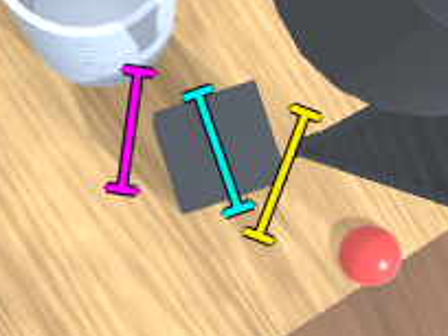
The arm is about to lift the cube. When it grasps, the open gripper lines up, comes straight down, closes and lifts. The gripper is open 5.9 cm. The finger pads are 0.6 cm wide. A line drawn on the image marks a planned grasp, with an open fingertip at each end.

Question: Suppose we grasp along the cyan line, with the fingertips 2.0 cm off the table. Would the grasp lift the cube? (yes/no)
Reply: yes
